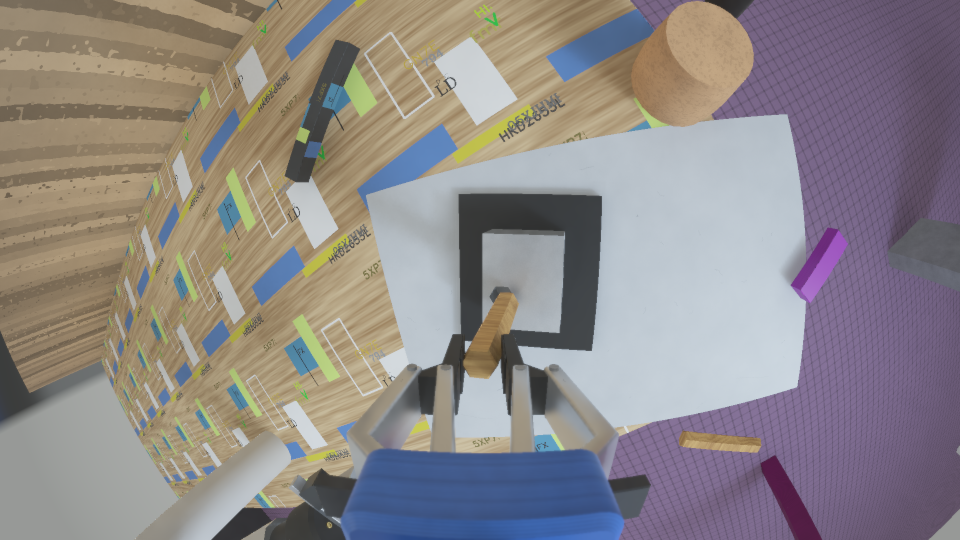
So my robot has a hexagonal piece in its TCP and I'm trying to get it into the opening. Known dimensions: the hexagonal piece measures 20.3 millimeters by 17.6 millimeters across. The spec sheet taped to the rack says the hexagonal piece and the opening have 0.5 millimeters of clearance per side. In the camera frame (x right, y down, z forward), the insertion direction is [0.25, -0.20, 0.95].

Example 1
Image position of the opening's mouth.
(501, 297)
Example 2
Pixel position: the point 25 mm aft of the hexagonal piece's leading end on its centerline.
(502, 312)
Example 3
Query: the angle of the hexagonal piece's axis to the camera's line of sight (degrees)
18.8
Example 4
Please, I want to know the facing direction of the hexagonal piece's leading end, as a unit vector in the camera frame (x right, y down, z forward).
[0.20, -0.21, 0.96]
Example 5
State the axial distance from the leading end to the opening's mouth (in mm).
8.9
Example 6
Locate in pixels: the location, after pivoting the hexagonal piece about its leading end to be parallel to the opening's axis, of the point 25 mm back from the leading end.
(500, 312)
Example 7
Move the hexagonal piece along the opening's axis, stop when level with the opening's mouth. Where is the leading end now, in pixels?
(508, 299)
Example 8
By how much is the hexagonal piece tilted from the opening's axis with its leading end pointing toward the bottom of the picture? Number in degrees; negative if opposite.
0.0
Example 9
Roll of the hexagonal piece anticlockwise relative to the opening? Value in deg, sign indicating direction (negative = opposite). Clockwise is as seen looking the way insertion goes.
-0.2
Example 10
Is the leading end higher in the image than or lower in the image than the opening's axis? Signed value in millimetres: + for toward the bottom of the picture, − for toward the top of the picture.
1.4
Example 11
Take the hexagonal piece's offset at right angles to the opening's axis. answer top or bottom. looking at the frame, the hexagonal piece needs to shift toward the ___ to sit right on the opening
top
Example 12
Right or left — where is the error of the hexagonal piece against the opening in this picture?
Right
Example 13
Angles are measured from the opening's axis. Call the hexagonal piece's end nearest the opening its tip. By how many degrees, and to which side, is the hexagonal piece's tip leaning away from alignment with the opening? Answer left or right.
2.9 degrees, left
